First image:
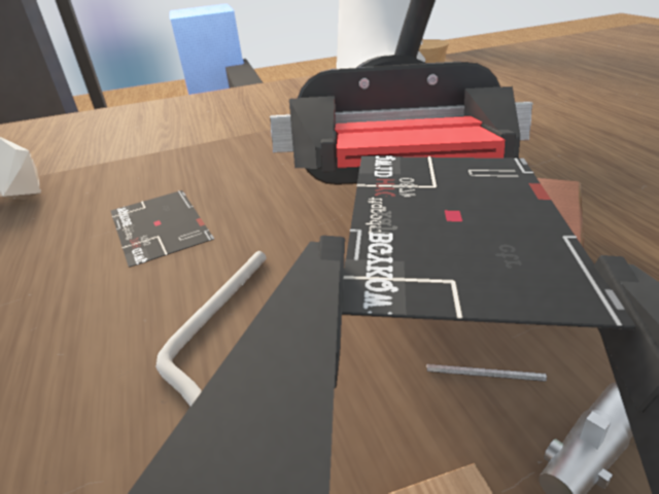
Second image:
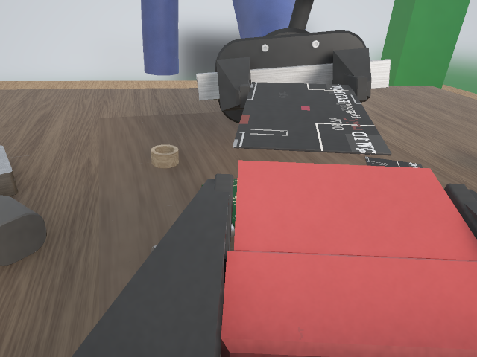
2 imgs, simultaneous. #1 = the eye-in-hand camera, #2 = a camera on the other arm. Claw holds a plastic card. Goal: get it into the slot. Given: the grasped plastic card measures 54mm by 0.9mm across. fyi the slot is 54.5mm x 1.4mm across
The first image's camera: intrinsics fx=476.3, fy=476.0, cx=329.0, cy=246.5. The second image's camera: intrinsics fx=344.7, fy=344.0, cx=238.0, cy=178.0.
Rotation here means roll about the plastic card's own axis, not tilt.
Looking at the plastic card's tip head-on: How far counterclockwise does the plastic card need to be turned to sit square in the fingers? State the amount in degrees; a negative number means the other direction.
5
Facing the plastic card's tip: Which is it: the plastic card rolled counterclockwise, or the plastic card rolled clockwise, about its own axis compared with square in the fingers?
clockwise
